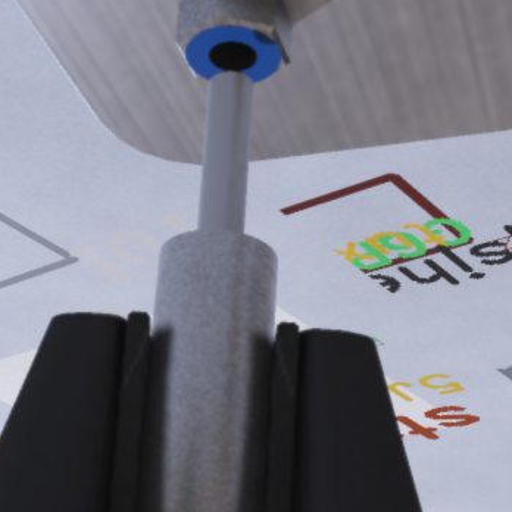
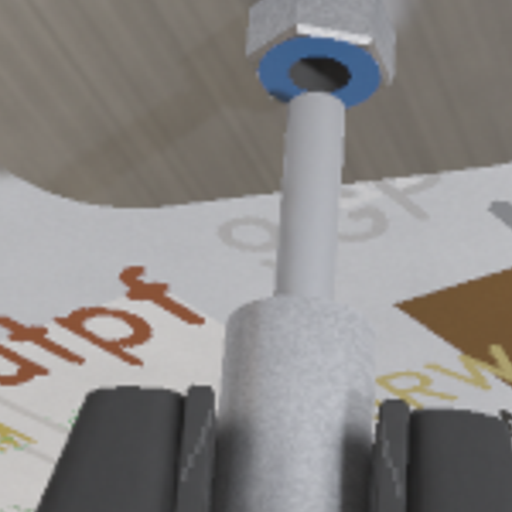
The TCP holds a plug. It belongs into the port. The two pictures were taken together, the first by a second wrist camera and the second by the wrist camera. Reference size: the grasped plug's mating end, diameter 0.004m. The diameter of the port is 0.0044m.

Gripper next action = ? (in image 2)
It's lined up and straight, so slide it straight in.
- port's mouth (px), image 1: (233, 56)
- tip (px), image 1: (231, 79)
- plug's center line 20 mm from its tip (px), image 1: (216, 280)
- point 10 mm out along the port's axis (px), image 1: (226, 151)
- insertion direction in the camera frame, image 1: [0.07, -0.91, 0.41]
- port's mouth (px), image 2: (319, 74)
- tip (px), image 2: (317, 102)
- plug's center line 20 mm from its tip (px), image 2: (299, 359)
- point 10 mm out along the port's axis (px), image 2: (310, 196)
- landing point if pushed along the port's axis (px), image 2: (319, 73)
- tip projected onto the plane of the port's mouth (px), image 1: (233, 57)
